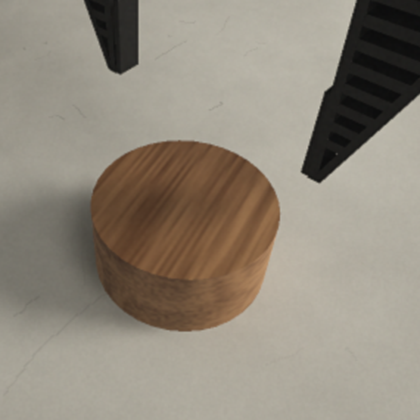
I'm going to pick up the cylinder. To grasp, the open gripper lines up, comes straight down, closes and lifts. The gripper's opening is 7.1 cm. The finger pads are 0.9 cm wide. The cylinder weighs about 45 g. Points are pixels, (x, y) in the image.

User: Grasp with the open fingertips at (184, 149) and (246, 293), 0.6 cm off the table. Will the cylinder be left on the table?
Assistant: Yes.
